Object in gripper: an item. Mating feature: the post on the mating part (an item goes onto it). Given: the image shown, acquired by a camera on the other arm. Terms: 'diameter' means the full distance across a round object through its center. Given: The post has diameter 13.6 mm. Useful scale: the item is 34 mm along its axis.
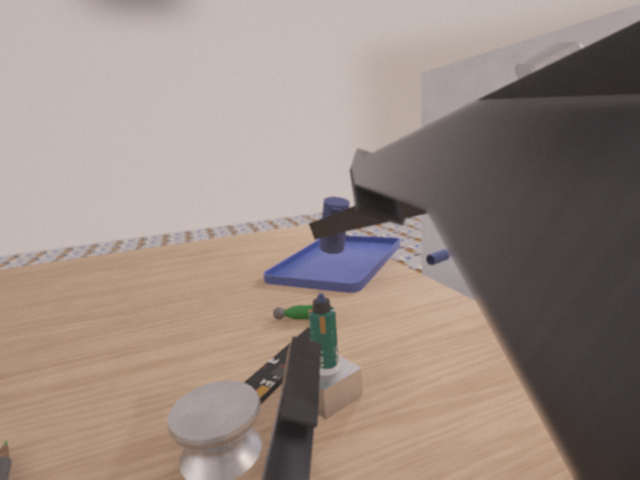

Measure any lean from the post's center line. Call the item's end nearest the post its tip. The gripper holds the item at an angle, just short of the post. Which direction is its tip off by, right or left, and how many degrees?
Left, 8.6 degrees
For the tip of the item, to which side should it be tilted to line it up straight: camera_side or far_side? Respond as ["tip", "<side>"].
["tip", "camera_side"]
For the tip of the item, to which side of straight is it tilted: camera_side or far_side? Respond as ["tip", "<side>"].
["tip", "far_side"]
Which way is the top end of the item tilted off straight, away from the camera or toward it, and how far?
Toward the camera, 12.2 degrees
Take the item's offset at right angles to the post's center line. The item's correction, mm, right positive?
-9.7 mm
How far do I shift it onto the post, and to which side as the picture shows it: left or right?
9.7 mm to the left
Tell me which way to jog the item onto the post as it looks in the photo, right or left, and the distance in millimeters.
Left, 9.7 millimeters
